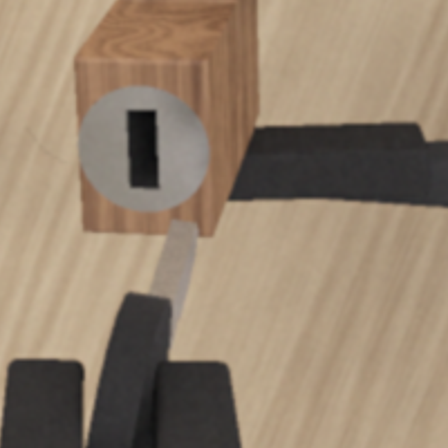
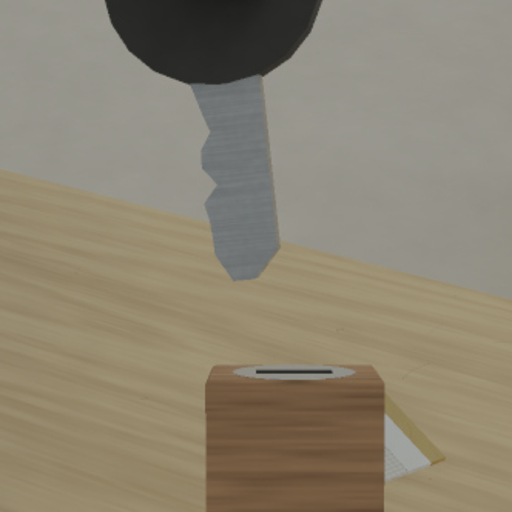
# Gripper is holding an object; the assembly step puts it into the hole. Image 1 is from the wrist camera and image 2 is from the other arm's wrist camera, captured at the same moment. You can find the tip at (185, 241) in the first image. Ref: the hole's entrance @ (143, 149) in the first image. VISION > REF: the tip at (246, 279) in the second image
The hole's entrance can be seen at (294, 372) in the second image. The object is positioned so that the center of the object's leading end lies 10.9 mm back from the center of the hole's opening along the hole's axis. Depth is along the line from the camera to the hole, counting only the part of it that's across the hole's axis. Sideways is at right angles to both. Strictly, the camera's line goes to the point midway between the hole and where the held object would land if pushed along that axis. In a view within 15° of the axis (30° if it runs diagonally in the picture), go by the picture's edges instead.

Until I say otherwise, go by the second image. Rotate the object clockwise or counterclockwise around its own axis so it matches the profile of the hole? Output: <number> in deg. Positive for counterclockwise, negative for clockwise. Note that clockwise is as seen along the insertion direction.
9
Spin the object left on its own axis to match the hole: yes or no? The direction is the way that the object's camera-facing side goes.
No
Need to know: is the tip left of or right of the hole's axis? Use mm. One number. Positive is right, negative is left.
-5
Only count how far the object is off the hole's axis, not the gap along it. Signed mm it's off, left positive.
5 mm
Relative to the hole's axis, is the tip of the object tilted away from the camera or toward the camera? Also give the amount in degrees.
Away, 1°
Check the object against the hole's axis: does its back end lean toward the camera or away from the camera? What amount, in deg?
Toward, 1°
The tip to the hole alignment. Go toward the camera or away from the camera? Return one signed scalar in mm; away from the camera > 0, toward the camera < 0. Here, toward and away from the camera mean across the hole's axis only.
6
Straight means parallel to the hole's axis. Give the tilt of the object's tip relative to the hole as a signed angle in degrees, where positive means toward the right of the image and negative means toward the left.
+6°
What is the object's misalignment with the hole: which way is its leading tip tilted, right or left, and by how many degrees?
Right, 6 degrees
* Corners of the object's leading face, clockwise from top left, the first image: (174, 228), (198, 232), (195, 253), (171, 249)
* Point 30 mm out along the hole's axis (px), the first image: (79, 269)
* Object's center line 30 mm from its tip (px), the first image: (130, 421)
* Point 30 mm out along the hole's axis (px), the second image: (294, 106)
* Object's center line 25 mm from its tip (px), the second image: (220, 46)
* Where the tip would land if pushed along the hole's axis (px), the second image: (246, 379)
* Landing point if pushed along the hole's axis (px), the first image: (202, 199)
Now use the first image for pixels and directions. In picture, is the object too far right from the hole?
Yes
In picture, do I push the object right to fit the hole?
No
